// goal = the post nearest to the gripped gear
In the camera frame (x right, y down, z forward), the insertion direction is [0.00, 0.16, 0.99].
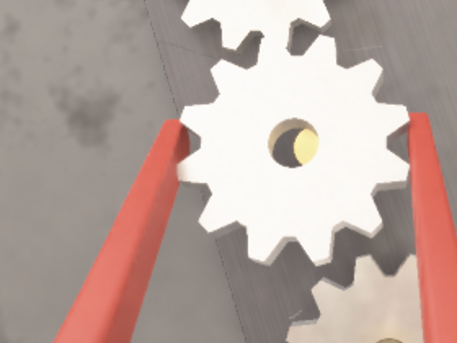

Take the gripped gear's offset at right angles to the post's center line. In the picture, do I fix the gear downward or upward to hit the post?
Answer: Fix it upward in the picture.

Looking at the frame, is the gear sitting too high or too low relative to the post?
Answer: Too low

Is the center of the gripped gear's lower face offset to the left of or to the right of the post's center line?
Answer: Left

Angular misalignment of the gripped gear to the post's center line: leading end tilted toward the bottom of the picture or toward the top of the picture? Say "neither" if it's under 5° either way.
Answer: Down

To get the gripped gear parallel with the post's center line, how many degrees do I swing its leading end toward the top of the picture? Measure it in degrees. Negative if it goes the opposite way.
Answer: 11.9

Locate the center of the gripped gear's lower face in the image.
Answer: (297, 151)

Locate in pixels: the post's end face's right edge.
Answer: (336, 147)

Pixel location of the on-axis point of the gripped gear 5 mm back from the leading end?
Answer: (294, 146)

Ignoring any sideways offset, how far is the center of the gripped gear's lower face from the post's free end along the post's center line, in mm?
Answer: Can't tell exactly from nearly end-on: about 0 to 15 mm. A side view would help.

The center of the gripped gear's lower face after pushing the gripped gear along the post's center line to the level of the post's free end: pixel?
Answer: (300, 152)

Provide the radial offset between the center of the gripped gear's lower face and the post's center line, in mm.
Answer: 3.8
